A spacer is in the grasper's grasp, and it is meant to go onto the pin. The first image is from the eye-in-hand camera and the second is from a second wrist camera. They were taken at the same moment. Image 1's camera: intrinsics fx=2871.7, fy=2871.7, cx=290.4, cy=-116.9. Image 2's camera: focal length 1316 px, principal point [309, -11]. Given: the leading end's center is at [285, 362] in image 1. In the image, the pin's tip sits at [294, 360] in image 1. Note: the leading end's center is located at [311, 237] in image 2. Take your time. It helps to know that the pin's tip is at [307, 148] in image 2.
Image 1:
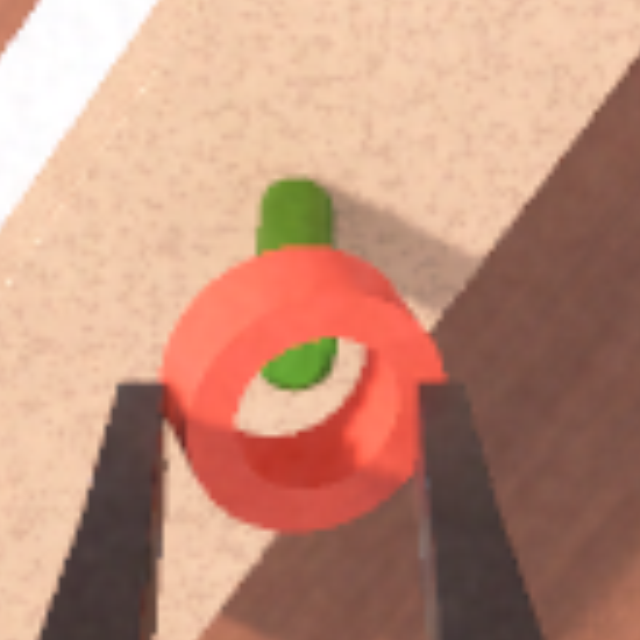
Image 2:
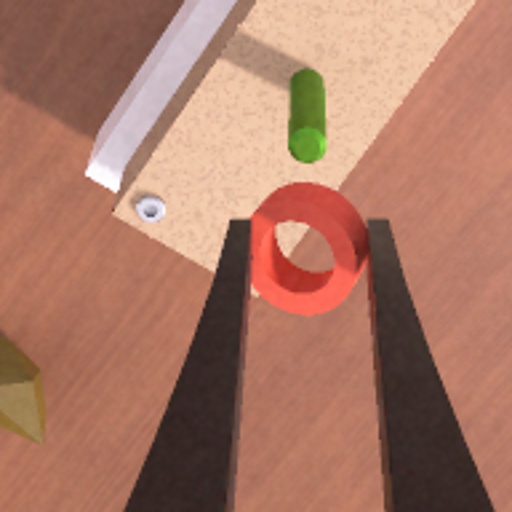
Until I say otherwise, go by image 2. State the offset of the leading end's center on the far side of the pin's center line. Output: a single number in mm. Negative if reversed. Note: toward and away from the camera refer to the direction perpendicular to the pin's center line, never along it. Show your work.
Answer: Image 2: leading end at [311, 237], pin at [307, 148]
Image 1: leading end at [285, 362], pin at [294, 360]
Let g be the gap along the axis, d the offset away from image 2's camera, and s the offset to the right in image 2
s ≈ 0.4 mm
In image 2 it looks 13.4 mm out along the axis: 0.43 g + 0.9 d = 13.4
In image 1 it looks 0.1 mm out along the axis: 0.47 g - 0.88 d + 0.02 s = 0.1
Solving: g = 14.8 mm, d = 7.8 mm
So: 7.8
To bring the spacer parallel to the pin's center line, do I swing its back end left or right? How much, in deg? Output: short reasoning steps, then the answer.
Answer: Leading end at [311, 237]
10 mm back along its center line: [290, 266]
If it were straight, that would be at [312, 271]
The difference has a component of 21.5 px left
At about 6.85 px/mm, that's 21.5 / 6.85 = 3.1 mm
Its back end leans asin(3.1 / 10) = 18° that way, so its leading end points right
So: Right, 18°
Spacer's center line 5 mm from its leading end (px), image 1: [308, 398]
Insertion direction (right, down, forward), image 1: [0.01, -0.32, 0.95]
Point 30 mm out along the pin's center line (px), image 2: [308, 241]
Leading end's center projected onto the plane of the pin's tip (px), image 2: [311, 192]
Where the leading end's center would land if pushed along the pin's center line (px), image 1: [287, 267]
